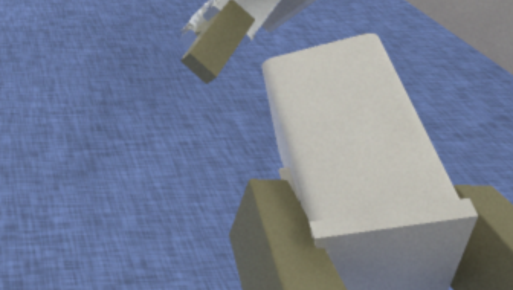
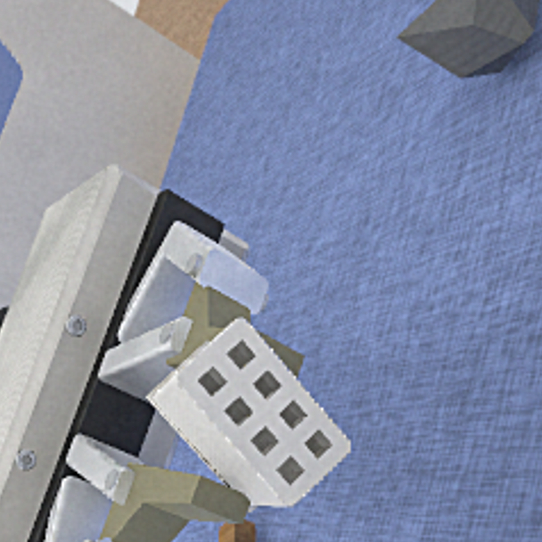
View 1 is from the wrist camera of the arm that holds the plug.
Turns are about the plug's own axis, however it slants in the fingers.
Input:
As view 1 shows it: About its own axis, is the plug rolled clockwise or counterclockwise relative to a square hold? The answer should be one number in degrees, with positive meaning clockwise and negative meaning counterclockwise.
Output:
-26.6

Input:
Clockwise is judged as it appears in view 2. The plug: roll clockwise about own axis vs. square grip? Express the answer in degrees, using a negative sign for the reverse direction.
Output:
26.6

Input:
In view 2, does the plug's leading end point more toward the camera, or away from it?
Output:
toward

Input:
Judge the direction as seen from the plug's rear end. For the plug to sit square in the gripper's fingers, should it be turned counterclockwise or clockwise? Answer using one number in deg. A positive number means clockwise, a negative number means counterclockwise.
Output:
26.6

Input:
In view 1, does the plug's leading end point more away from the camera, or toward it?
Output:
away
